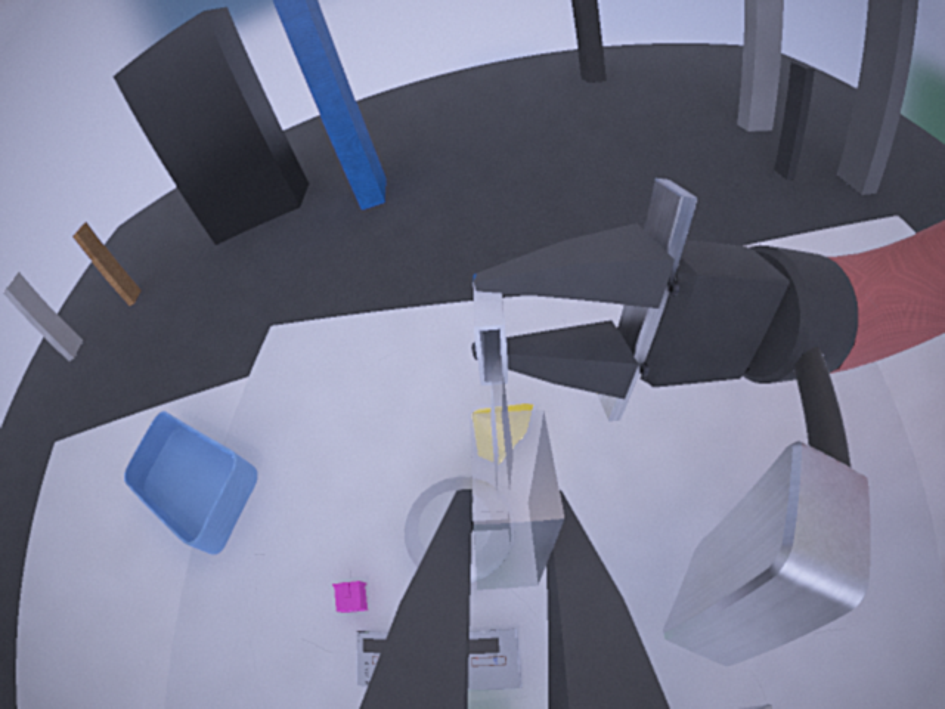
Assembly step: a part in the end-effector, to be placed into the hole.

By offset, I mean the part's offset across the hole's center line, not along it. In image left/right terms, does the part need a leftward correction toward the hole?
Yes

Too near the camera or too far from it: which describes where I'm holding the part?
Too far from it.

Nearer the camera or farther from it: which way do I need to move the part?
Nearer the camera.

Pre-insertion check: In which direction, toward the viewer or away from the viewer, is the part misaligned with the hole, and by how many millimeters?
Away from the viewer, 7.1 mm

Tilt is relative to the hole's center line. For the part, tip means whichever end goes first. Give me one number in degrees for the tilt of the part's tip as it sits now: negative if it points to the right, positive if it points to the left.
+2°

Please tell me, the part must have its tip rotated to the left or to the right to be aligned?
To the right.

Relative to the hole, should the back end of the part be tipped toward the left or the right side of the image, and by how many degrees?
Toward the left side, 2 degrees

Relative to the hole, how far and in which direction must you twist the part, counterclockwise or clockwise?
Twist it 5° counterclockwise.

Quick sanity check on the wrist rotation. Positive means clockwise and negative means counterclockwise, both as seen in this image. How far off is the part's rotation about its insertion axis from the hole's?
5°
